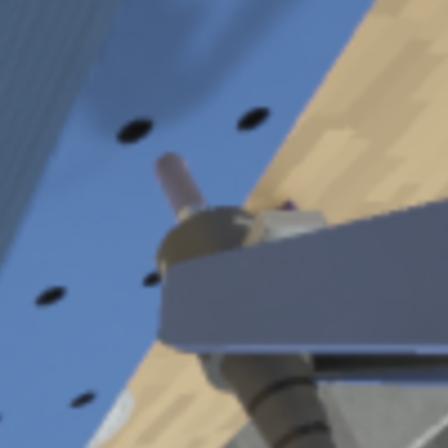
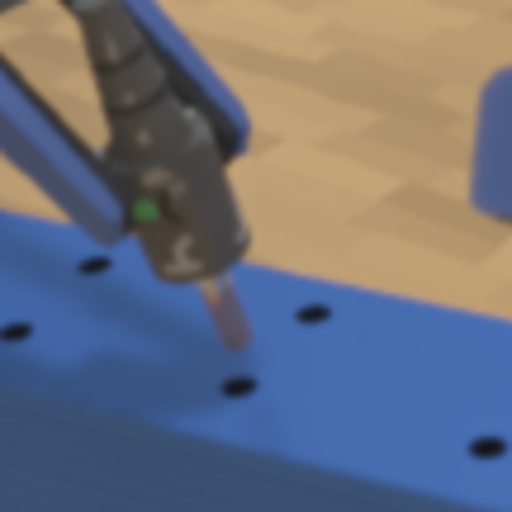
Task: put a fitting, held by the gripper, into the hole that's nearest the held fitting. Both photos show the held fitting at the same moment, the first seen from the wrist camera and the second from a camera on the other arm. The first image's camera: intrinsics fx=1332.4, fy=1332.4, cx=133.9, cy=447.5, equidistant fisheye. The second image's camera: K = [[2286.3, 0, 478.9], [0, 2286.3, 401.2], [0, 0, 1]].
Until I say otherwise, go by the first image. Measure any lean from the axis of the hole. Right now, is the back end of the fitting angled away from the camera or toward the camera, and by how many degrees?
Toward the camera, 12 degrees
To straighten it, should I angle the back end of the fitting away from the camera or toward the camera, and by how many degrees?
Away from the camera, 12 degrees
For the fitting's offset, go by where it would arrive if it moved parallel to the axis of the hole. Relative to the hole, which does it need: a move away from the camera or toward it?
toward
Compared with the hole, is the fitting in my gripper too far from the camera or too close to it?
It's too far from the camera.
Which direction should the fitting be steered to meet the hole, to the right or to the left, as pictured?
It should be steered to the left.
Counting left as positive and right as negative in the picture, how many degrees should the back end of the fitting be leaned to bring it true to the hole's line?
-2°
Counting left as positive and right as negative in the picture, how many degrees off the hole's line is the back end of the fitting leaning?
2°
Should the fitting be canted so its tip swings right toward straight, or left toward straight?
Left
